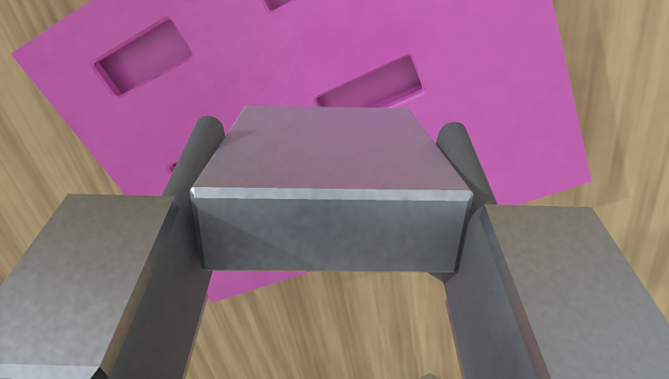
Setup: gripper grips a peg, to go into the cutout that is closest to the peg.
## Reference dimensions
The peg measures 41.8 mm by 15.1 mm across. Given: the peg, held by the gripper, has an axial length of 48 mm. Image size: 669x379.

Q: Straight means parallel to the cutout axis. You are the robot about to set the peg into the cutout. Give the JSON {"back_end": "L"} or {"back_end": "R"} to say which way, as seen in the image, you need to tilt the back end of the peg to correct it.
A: {"back_end": "L"}

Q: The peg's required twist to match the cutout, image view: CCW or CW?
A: CCW

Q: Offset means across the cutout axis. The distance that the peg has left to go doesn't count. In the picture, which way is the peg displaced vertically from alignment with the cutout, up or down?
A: Up

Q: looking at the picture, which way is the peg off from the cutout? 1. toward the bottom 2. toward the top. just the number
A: 2

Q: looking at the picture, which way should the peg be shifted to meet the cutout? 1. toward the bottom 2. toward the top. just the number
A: 1

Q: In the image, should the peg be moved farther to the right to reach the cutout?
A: Yes

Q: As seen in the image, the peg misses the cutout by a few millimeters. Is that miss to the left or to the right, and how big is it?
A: To the left, 11 mm

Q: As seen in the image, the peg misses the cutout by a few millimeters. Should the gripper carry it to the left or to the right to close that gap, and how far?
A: To the right, 11 mm

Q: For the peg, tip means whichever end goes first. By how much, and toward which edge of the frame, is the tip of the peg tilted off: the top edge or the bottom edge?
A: 3° toward the bottom edge

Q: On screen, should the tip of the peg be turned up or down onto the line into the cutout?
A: up

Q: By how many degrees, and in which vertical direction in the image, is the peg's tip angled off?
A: 3° down
